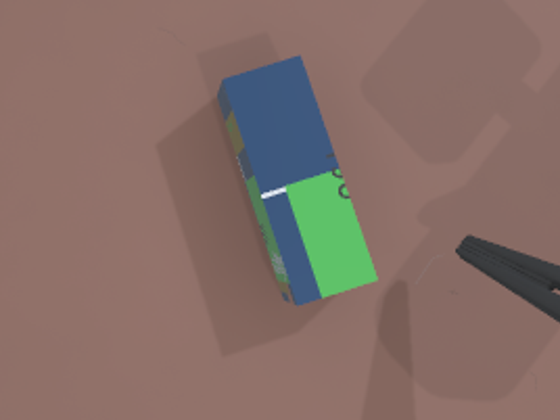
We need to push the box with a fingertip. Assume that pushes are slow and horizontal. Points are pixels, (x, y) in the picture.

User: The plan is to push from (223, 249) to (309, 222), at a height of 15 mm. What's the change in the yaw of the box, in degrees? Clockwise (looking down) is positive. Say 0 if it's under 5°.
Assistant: -32
